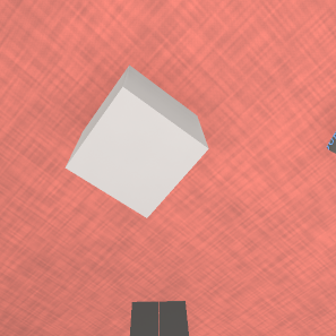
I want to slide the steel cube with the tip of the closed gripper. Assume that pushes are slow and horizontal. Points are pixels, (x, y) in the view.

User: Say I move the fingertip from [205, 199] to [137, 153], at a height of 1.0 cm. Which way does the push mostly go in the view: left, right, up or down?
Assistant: left

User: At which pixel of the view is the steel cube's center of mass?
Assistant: [137, 139]

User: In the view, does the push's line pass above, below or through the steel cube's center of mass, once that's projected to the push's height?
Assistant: Below it

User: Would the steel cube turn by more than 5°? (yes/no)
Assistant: yes
